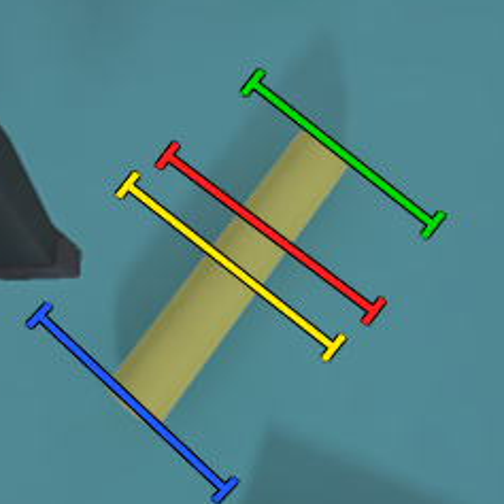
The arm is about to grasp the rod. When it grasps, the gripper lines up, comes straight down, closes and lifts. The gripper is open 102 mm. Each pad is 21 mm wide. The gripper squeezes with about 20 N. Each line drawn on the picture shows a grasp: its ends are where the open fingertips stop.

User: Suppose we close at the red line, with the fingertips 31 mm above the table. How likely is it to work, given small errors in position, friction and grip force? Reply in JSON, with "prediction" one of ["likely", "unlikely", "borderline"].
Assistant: {"prediction": "unlikely"}
